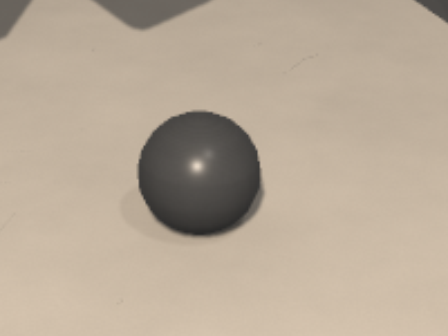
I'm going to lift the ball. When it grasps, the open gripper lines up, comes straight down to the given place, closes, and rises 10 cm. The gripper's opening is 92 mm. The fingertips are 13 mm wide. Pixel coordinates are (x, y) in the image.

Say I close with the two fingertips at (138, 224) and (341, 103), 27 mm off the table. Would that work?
No.
